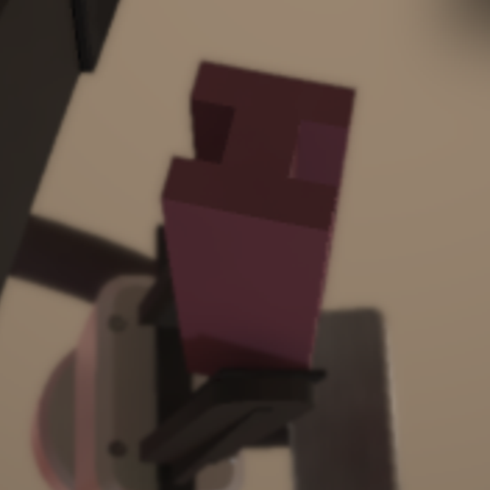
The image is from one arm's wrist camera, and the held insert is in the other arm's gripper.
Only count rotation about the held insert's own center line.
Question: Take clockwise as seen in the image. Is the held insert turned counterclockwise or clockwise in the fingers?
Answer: Clockwise
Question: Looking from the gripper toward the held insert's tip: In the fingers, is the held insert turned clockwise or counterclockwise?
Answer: Counterclockwise
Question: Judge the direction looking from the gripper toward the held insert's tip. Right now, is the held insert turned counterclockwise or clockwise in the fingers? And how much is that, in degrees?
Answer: Counterclockwise, 13.6°
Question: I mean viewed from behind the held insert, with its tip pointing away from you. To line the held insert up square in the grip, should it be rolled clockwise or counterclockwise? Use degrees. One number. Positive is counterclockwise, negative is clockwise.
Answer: -13.6
